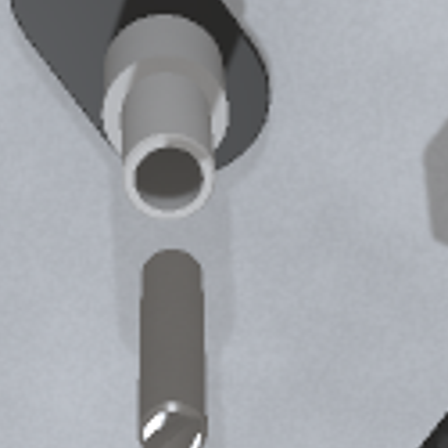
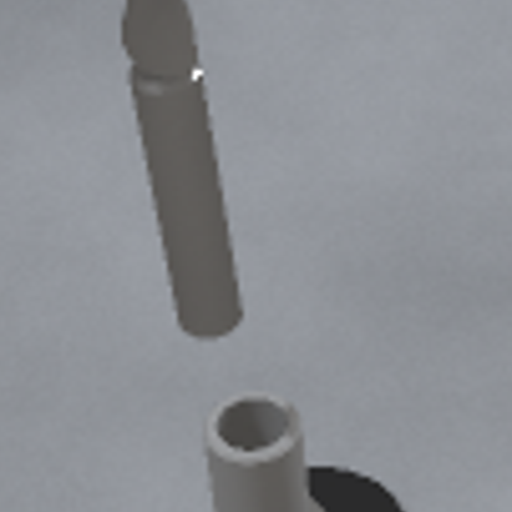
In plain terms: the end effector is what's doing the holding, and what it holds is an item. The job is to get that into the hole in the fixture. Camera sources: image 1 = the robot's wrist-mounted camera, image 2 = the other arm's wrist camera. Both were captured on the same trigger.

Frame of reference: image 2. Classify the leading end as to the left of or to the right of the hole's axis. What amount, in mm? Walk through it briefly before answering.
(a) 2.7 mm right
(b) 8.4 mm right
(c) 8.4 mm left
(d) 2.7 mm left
Leading end at (211,320), hole at (252,424)
Gap along the axis ≈ 16.4 mm
Pushed straight in, it lands at (226,436)
Its miss has a component of 26.8 px left
Scale that way ≈ 9.97 px/mm
Offset = 26.8 / 9.97 = 2.7 mm
Answer: d
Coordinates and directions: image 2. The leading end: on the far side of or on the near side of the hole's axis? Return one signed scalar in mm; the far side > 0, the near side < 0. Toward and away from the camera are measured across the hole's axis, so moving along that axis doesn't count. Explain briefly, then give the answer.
Image 2: leading end at (211,320), hole at (252,424)
Image 1: leading end at (172,273), hole at (168,179)
Let g be the gap along the axis, d the offset away from image 2's camera, and s the offset to the right in image 2
s ≈ -2.7 mm
In image 2 it looks 10.3 mm out along the axis: 0.68 g + 0.73 d + 0.01 s = 10.3
In image 1 it looks -0.2 mm across the axis (right is positive): -0.89 d + 0.46 s = -0.2
Solving: g = 16.4 mm, d = -1.2 mm
Answer: -1.2
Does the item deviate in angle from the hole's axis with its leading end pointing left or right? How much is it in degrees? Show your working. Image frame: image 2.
Leading end at (211,320)
30 mm back along its center line: (164,67)
If it were straight, that would be at (177,67)
The difference has a component of 13.3 px left
At about 12.01 px/mm, that's 13.3 / 12.01 = 1.1 mm
Its rear end leans asin(1.1 / 30) = 2° that way, so its leading end points right
Answer: right, 2 deg
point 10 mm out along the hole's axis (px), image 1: (170,219)
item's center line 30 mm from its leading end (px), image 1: (172,435)
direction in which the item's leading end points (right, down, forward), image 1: [0.00, -0.48, 0.88]
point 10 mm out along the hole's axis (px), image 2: (244,355)
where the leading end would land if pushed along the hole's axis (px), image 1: (168,205)
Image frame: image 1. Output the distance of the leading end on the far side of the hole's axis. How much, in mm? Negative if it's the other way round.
3.0
